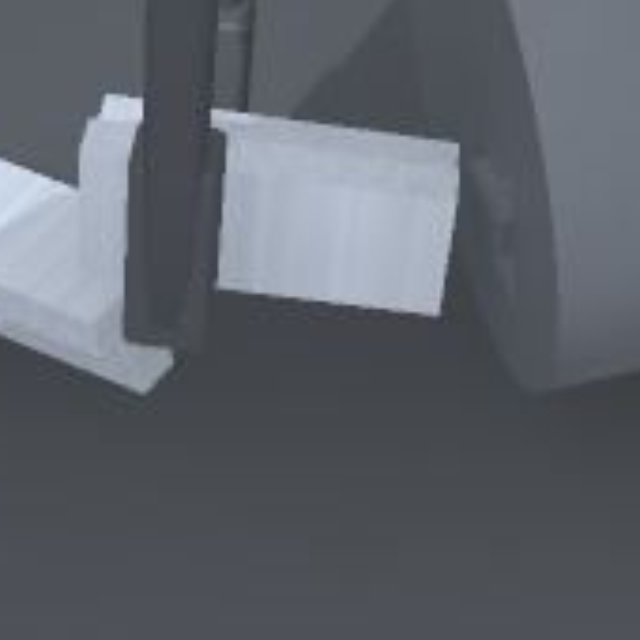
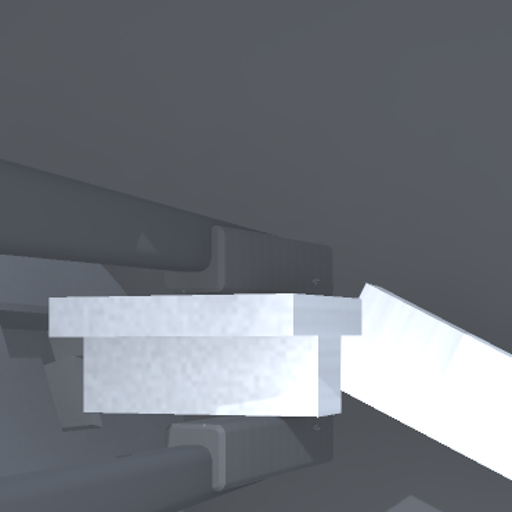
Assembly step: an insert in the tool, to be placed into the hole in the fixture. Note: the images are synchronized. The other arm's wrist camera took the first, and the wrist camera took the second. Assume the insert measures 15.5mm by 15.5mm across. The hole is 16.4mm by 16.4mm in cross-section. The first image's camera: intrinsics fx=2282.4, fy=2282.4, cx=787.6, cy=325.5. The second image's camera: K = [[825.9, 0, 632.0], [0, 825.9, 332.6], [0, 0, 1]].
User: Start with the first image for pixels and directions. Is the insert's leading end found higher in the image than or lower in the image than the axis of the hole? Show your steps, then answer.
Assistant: Leading end at (452, 210), hole at (488, 188)
Gap along the axis ≈ 4.1 mm
Pushed straight in, it lands at (490, 202)
Its miss has a component of 14.2 px toward the bottom of the picture
Scale that way ≈ 9.72 px/mm
Offset = 14.2 / 9.72 = 1.5 mm
Final answer: Lower

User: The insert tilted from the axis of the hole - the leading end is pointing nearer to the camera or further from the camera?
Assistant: Nearer

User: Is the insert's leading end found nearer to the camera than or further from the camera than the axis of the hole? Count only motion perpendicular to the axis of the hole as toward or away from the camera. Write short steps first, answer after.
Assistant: The first image: leading end at (452, 210), hole at (488, 188)
The second image: leading end at (99, 355), hole at (65, 367)
Let g be the gap along the axis, d the offset away from the first image's camera, and s the offset downward in the first image
s ≈ 1.5 mm
In the first image it looks 4.1 mm out along the axis: 0.98 g + 0.19 d = 4.1
In the second image it looks -0.1 mm across the axis (down is positive): 0.87 d - 0.49 s = -0.1
Solving: g = 4.0 mm, d = 0.7 mm
Final answer: Further

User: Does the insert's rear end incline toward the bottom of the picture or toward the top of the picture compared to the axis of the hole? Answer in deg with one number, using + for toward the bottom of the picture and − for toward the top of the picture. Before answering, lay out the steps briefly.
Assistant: Leading end at (452, 210)
30 mm back along its center line: (152, 169)
If it were straight, that would be at (156, 270)
The difference has a component of 100.0 px toward the top of the picture
At about 10.08 px/mm, that's 100.0 / 10.08 = 9.9 mm
Its rear end leans asin(9.9 / 30) = 19° that way, so its leading end points toward the bottom of the picture
Final answer: -19

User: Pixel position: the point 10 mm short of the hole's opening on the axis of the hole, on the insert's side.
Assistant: (393, 207)

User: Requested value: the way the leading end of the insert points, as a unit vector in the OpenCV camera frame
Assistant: [0.97, 0.13, 0.18]

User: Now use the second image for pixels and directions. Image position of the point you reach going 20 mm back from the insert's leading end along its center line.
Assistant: (224, 355)

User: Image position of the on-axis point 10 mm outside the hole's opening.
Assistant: (132, 344)

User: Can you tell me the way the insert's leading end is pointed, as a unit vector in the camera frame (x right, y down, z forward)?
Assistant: [-0.98, 0.00, 0.21]

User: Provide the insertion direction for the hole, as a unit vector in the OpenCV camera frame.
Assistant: [-0.95, 0.32, 0.05]

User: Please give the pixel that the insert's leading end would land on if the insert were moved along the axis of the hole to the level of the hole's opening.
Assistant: (72, 364)

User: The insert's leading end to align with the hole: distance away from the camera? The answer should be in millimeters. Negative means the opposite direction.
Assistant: -1.6

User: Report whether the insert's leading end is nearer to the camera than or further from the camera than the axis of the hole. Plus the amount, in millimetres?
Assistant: Further, 1.6 mm
